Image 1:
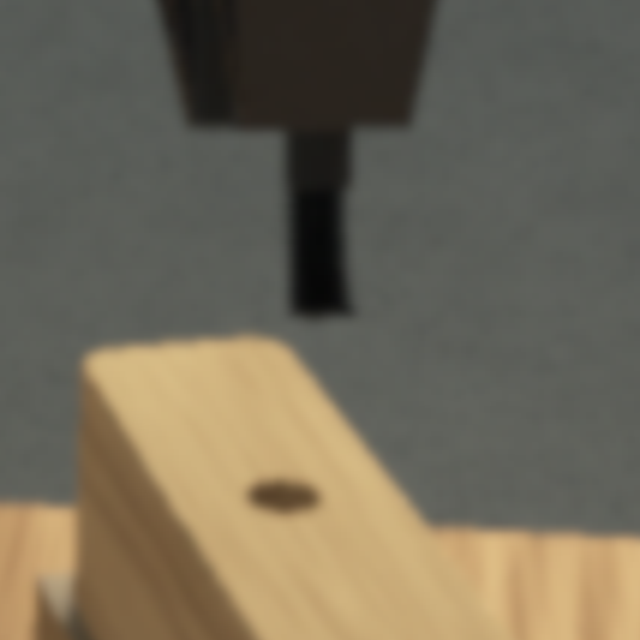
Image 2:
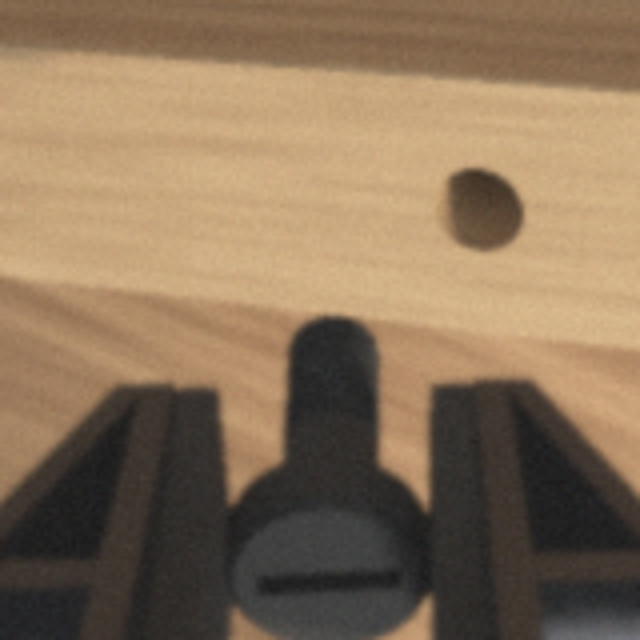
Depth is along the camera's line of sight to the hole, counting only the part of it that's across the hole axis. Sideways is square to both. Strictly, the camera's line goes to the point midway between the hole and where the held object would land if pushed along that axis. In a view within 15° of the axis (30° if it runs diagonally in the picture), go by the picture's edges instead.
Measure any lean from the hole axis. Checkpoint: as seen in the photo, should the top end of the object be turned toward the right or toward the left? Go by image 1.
right
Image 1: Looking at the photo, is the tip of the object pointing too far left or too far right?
It's pointing too far right.
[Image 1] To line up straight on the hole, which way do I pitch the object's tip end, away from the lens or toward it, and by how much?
Away from the lens, 17°
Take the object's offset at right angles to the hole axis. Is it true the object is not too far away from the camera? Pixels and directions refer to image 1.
Yes
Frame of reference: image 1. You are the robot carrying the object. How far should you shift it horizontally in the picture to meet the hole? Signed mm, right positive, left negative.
-2.5 mm
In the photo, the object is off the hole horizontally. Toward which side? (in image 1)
The right side
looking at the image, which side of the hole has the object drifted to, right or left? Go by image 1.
right
